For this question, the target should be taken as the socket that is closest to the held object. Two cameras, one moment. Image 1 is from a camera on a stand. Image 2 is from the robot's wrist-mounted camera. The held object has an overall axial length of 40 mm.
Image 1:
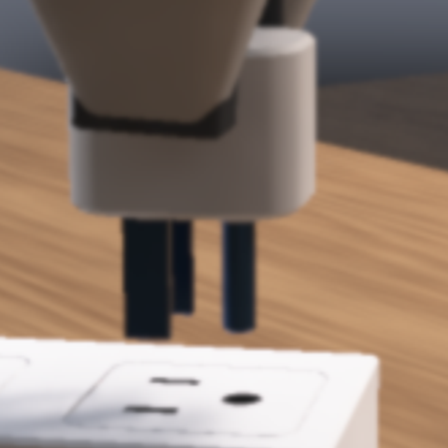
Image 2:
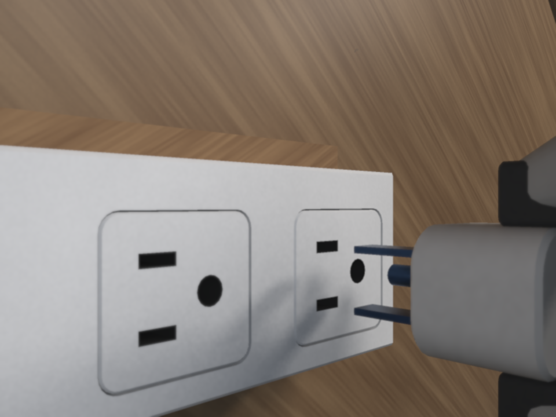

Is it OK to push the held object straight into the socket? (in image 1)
Yes. It's lined up and straight, so push it straight in.
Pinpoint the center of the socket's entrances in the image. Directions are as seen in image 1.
(199, 396)
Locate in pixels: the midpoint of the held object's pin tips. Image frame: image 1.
(197, 328)
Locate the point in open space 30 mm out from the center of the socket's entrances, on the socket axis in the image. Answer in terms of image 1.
(197, 183)
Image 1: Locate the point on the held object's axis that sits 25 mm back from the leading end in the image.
(194, 148)
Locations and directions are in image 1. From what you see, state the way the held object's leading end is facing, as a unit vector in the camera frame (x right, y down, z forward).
[-0.01, 0.98, 0.18]
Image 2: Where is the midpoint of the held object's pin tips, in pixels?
(376, 276)
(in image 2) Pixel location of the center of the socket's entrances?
(342, 273)
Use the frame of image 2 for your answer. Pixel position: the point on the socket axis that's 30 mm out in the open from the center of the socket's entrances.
(465, 286)
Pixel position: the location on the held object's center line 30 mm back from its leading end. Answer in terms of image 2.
(515, 292)
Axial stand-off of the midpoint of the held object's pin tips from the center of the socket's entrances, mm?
9.7 mm
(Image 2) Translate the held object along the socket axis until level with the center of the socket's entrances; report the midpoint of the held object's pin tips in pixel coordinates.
(341, 272)
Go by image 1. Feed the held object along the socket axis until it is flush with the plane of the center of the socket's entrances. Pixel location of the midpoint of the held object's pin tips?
(198, 396)
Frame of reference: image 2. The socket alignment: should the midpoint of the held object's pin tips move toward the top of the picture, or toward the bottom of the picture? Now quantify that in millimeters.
0.0 mm
